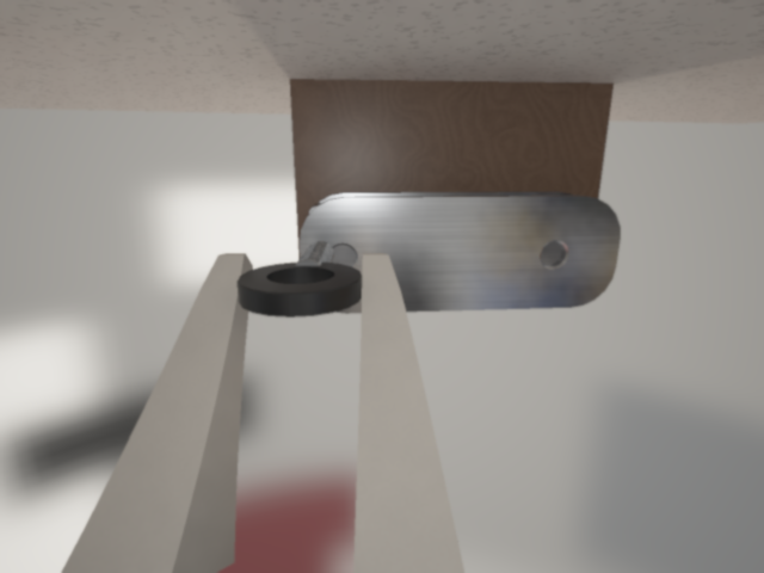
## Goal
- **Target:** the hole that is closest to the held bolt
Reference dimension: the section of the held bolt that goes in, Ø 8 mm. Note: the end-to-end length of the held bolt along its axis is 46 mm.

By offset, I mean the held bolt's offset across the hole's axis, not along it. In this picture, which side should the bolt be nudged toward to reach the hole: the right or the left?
It should be nudged toward the right.

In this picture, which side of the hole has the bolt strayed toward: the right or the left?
It has strayed toward the left.

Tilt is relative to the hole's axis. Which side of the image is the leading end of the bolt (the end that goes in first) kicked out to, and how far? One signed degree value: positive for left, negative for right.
-4°

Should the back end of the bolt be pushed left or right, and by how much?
Right, 4°

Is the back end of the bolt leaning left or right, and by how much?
Left, 4°

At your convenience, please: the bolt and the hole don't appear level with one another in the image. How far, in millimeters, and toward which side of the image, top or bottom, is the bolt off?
Toward the top, 4.3 mm

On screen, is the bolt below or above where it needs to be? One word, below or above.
above

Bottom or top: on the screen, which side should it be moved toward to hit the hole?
bottom
